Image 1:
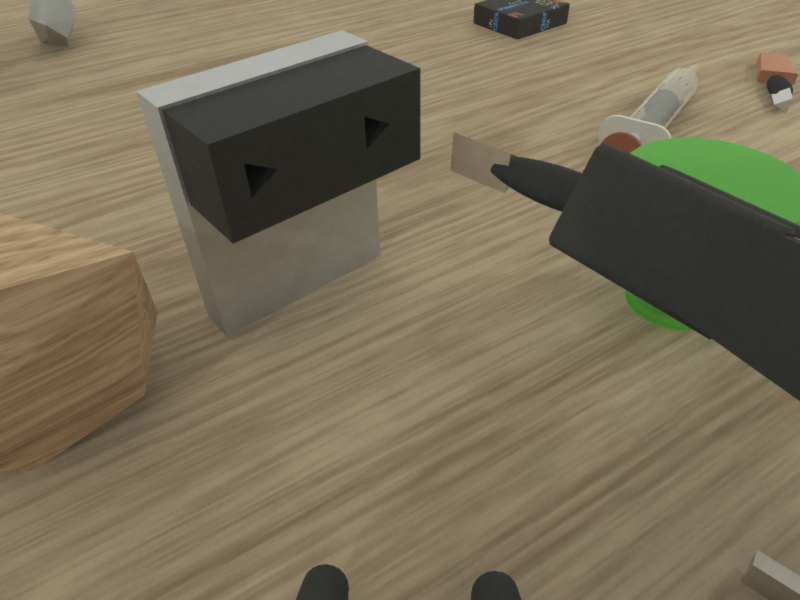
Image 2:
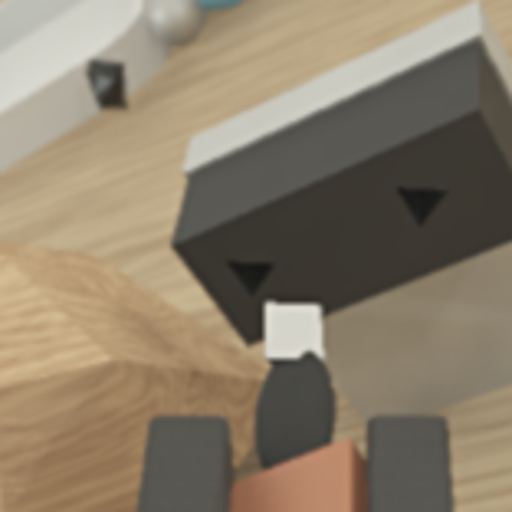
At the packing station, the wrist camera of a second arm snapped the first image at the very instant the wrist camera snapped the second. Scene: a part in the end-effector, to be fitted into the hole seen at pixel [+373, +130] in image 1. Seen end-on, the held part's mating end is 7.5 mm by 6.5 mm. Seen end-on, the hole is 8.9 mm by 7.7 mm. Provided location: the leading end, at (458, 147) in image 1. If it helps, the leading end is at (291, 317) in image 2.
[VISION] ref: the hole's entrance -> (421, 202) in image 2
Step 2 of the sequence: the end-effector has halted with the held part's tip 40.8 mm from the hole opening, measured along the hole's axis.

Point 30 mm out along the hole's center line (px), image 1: (458, 176)
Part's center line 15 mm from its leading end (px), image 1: (528, 175)
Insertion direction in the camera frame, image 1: [-0.65, -0.50, 0.58]
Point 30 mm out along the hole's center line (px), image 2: (417, 317)
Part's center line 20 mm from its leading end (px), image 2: (294, 408)
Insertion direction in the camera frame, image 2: [0.06, -0.70, 0.71]
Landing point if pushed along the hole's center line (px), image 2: (314, 156)
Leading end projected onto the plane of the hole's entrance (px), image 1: (330, 82)
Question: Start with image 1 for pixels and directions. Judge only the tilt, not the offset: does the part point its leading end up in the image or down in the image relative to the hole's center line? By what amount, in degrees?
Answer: 5° down
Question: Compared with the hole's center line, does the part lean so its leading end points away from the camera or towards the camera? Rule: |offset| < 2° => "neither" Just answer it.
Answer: Towards
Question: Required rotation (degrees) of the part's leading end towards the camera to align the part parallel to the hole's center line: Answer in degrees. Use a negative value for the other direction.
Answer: -6
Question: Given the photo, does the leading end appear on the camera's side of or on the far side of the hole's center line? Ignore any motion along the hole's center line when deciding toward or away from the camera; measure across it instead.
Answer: Camera's side
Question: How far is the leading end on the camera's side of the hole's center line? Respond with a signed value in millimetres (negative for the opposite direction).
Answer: 18
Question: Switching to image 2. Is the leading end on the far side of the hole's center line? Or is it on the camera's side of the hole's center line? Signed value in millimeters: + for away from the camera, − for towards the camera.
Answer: -7
